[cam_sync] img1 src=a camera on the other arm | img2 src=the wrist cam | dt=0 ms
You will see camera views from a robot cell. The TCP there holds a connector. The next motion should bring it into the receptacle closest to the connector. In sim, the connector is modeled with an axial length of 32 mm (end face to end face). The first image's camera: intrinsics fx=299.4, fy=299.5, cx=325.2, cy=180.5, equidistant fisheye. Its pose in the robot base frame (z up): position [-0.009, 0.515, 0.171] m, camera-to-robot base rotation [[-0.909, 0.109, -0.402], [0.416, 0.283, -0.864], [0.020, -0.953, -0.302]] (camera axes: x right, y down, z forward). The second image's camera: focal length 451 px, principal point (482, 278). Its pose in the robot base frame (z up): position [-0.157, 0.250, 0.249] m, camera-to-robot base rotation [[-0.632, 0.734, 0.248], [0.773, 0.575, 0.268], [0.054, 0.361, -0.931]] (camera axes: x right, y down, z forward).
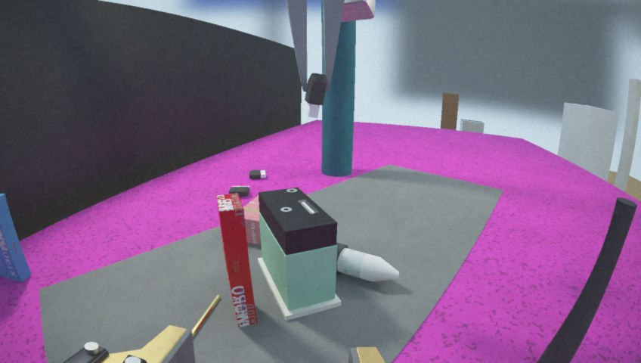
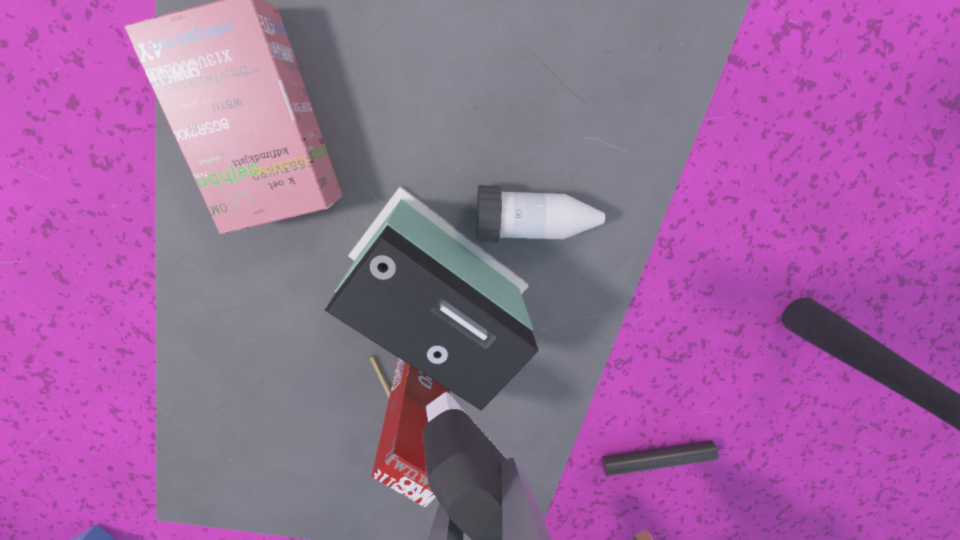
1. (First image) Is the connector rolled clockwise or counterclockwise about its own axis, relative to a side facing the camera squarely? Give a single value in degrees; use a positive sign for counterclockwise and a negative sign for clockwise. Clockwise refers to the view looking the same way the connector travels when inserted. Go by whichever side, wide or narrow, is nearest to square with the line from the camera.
+6

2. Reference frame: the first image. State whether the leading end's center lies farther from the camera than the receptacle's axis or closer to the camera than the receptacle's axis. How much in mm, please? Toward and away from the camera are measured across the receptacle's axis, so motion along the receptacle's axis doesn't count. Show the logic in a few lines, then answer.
The first image: leading end at (311, 115), receptacle at (308, 206)
The second image: leading end at (468, 434), receptacle at (464, 324)
Let g be the gap along the axis, d the offset away from the first image's camera, and s the offset to the right in the first image
s ≈ 2.0 mm
In the first image it looks 68.5 mm out along the axis: 0.92 g + 0.38 d = 68.5
In the second image it looks 29.4 mm out along the axis: 0.45 g - 0.79 d - 0.42 s = 29.4
Solving: g = 73.1 mm, d = 3.3 mm
So: Farther, 3.3 mm

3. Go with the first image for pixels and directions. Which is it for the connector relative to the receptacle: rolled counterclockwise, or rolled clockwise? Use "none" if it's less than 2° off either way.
Clockwise

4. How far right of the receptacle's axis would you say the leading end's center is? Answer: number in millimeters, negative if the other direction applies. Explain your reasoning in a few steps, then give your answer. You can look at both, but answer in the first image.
Leading end at (311, 115), receptacle at (308, 206)
Gap along the axis ≈ 72.7 mm
Pushed straight in, it lands at (310, 204)
Its miss has a component of 2.5 px right
Scale that way ≈ 1.23 px/mm
Offset = 2.5 / 1.23 = 2.0 mm
So: +2.0

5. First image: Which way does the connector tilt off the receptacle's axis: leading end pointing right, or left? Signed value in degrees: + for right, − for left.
-9
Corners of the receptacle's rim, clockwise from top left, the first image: (297, 200), (305, 199), (319, 212), (310, 213)
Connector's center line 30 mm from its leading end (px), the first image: (318, 76)
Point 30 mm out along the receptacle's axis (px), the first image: (308, 170)
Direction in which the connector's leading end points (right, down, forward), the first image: [-0.18, 0.94, 0.31]
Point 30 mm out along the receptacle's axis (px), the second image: (465, 362)
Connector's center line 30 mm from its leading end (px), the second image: (493, 525)
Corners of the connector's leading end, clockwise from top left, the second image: (425, 406), (446, 390), (508, 460), (488, 475)
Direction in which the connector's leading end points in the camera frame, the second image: [-0.20, -0.30, 0.93]
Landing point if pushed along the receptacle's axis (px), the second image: (464, 315)

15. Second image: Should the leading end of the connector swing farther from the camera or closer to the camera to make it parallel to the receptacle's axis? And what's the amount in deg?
Closer, 3°
